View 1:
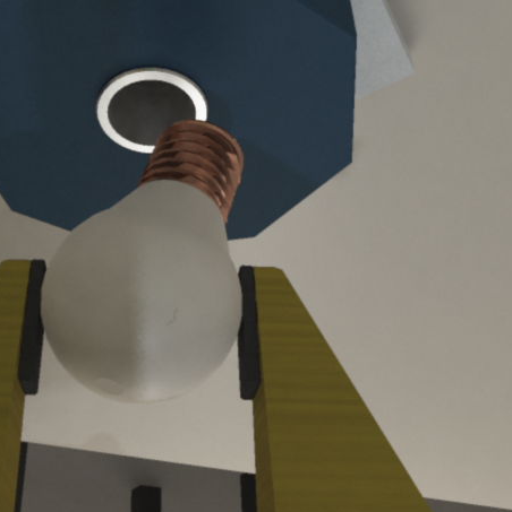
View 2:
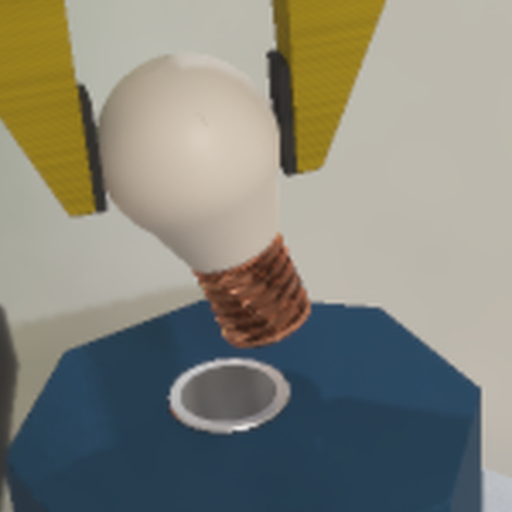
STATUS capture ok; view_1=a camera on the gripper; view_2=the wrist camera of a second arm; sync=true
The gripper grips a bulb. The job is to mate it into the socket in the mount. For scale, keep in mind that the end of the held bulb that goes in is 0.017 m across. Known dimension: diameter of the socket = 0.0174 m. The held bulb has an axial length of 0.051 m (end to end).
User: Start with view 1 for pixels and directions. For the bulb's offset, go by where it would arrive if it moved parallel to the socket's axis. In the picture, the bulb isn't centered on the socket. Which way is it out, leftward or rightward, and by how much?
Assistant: Rightward, 9.2 mm
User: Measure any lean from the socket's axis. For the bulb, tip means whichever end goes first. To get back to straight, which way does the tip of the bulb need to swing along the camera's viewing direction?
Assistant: Toward the camera
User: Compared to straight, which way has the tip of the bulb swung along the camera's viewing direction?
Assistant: Away from the camera
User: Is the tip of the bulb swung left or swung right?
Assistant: It's swung right.
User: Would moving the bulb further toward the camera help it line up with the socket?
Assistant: No
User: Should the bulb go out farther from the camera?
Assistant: Yes
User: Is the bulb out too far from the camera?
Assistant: No
